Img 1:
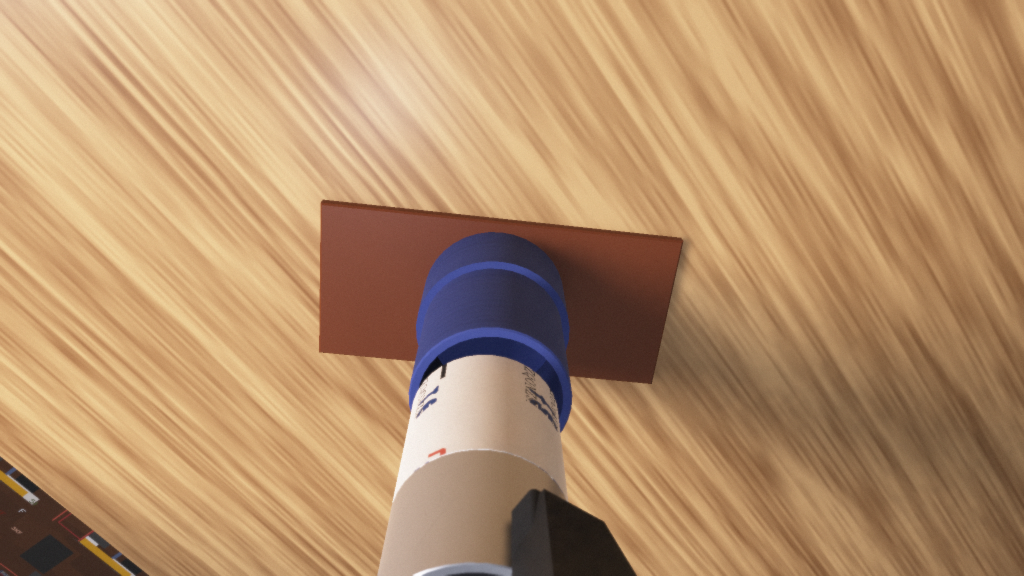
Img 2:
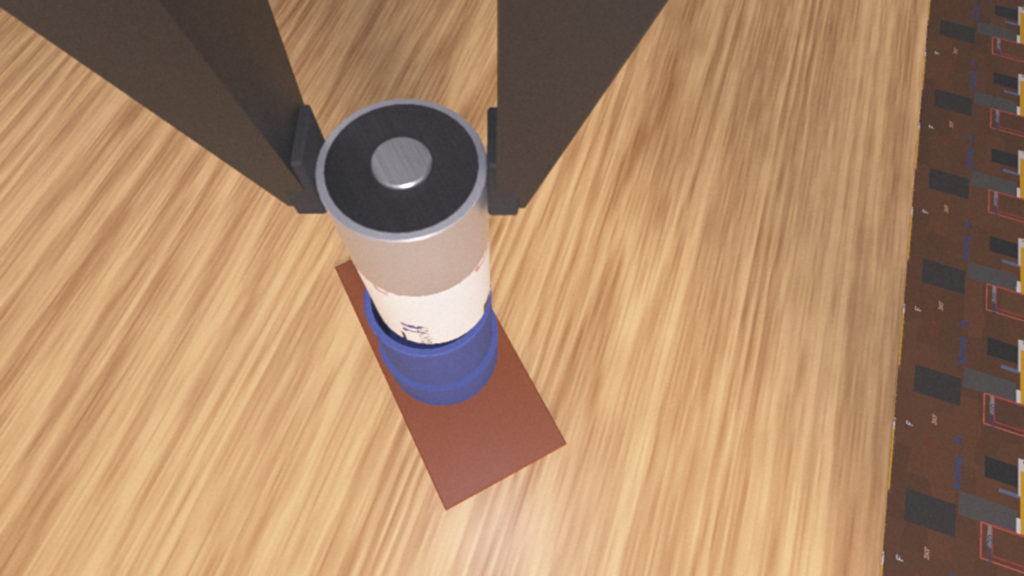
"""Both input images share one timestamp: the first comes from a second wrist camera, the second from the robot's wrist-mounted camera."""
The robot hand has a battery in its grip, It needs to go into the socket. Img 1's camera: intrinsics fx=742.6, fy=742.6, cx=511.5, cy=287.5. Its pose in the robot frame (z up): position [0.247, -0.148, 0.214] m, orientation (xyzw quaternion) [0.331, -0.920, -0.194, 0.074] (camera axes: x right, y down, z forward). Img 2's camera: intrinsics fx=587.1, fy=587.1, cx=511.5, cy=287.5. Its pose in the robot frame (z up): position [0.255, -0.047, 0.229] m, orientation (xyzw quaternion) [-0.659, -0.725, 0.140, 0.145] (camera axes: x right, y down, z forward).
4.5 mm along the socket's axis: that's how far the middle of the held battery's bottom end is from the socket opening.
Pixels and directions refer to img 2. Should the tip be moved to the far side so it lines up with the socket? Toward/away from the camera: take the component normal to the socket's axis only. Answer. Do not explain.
Yes

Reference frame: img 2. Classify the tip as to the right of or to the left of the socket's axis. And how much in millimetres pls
1.9 mm right

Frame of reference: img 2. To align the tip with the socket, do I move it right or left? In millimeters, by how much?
1.9 mm left

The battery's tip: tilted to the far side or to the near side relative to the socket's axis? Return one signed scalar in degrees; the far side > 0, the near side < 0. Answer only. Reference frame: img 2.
0

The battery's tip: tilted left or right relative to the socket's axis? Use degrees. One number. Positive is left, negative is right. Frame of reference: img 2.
0

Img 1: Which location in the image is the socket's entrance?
(490, 401)

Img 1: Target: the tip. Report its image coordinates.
(484, 418)

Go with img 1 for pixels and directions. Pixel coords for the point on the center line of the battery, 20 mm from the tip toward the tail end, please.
(482, 474)

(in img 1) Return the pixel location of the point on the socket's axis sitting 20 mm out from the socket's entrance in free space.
(488, 454)

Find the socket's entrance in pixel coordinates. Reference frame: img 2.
(427, 294)

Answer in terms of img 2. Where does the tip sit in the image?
(433, 289)

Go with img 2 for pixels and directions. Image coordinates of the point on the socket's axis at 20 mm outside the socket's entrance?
(419, 265)

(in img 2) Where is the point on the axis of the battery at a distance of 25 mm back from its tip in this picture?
(423, 249)

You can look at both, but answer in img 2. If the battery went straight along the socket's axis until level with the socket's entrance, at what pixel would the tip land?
(434, 295)

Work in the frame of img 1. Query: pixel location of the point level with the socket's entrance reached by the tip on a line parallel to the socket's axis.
(485, 407)

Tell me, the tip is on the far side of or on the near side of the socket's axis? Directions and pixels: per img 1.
Far side

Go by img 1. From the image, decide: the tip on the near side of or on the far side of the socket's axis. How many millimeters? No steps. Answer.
1.7 mm to the far side
